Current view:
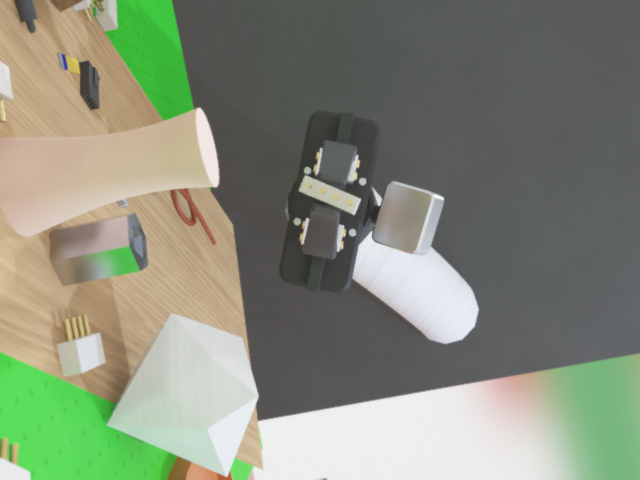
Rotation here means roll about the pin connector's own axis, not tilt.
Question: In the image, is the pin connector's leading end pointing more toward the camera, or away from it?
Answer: toward
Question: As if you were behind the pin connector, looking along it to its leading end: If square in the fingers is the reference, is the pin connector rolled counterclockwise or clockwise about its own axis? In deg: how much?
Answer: counterclockwise, 12°
